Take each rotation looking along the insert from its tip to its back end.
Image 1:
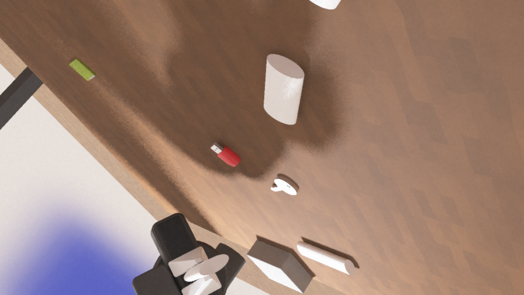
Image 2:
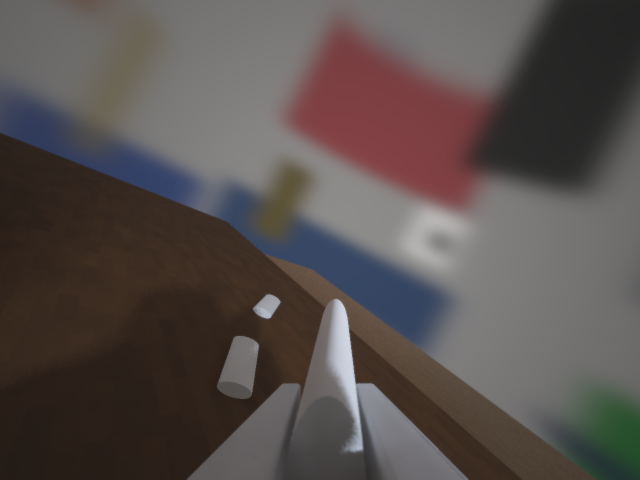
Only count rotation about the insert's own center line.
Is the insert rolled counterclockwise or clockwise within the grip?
Counterclockwise
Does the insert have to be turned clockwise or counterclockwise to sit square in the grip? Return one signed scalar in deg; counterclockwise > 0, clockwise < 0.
-3
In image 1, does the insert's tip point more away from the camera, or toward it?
Toward
